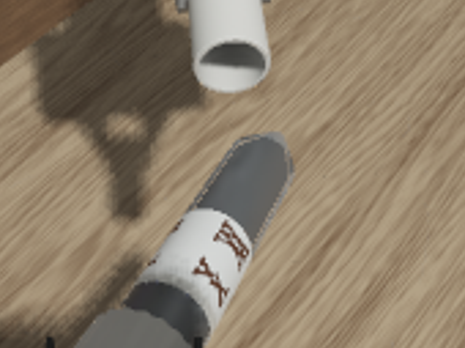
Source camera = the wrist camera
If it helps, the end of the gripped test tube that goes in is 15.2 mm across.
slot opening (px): (231, 66)
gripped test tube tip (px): (277, 138)
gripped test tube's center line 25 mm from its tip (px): (243, 192)
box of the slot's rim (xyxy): [198, 41, 265, 90]
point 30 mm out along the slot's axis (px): (243, 161)
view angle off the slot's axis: 44 degrees
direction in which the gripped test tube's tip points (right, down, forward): [0.40, -0.45, 0.80]
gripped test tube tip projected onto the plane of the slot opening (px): (266, 71)
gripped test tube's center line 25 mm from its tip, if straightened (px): (291, 228)
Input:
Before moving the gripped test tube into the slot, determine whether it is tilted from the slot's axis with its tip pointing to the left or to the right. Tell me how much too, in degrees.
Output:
20 degrees right
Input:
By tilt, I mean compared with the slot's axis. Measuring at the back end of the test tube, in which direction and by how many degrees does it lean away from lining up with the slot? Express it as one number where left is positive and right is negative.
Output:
+20°
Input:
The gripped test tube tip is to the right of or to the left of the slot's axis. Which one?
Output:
right
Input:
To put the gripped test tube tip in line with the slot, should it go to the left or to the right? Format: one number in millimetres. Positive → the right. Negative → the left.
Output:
-8.2
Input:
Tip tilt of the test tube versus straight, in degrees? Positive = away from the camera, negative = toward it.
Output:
+25°
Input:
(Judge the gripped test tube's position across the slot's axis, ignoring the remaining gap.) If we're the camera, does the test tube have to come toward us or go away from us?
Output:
toward us
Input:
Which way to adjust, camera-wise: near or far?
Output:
Near.
